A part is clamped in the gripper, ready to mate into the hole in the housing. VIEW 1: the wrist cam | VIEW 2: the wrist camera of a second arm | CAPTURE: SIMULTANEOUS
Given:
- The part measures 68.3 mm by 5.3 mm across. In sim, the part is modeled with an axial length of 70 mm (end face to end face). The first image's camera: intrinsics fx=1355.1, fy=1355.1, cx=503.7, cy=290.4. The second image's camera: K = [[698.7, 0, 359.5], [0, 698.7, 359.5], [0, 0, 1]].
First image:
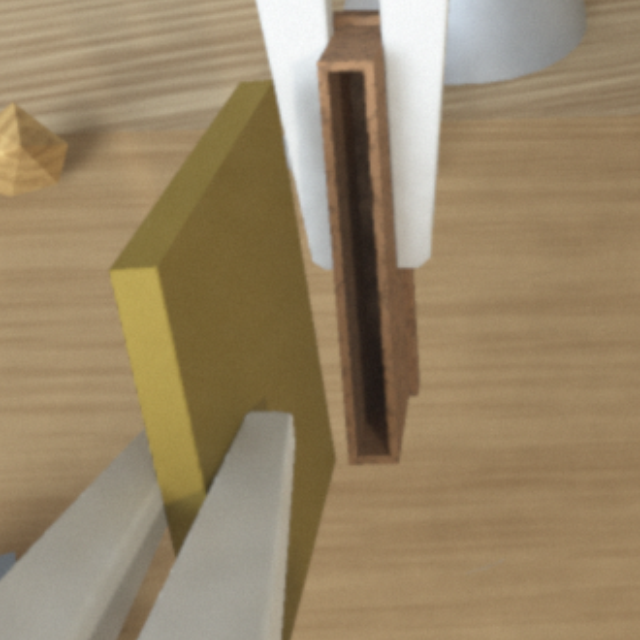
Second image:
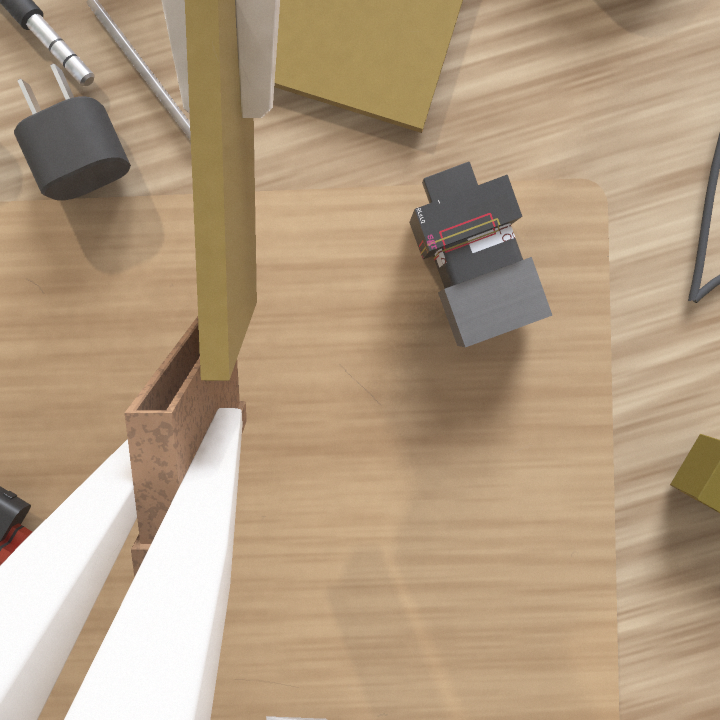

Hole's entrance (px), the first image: (360, 275)
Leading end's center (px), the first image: (291, 282)
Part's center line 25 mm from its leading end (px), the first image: (263, 354)
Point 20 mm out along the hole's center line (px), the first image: (346, 323)
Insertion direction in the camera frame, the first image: [0.00, -0.38, 0.93]
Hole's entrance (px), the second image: (190, 350)
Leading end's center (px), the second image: (234, 334)
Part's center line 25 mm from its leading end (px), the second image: (231, 225)
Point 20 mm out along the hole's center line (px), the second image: (183, 267)
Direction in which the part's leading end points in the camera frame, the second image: [-0.03, 0.96, 0.29]
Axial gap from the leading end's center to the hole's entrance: 4.3 mm
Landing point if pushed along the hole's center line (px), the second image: (235, 351)
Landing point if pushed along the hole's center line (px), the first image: (295, 272)
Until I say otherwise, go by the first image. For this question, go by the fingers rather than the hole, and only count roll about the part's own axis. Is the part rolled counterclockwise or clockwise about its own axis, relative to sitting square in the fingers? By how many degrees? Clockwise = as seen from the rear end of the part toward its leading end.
Counterclockwise, 3.4°
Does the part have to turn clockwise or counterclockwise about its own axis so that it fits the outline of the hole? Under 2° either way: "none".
Clockwise
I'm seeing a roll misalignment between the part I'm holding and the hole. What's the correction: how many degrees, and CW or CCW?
3.4° CW
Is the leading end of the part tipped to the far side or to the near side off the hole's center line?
Near side
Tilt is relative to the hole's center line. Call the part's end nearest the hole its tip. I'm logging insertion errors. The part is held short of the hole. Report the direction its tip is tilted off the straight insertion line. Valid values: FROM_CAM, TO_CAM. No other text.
TO_CAM
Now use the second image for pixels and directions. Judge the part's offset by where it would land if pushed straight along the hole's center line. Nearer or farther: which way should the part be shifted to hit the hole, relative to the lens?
Farther
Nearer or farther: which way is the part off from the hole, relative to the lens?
Nearer
